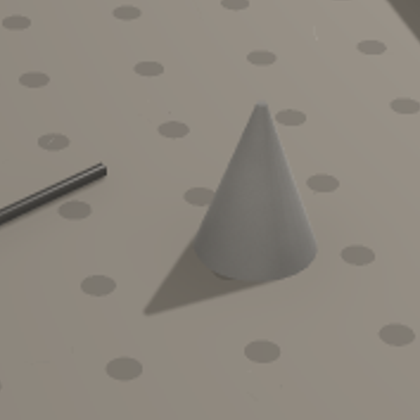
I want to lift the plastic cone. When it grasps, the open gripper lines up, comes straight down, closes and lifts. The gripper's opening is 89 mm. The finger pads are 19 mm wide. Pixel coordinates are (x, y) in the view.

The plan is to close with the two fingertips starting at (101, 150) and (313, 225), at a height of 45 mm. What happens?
The fingers miss it, and close on air.
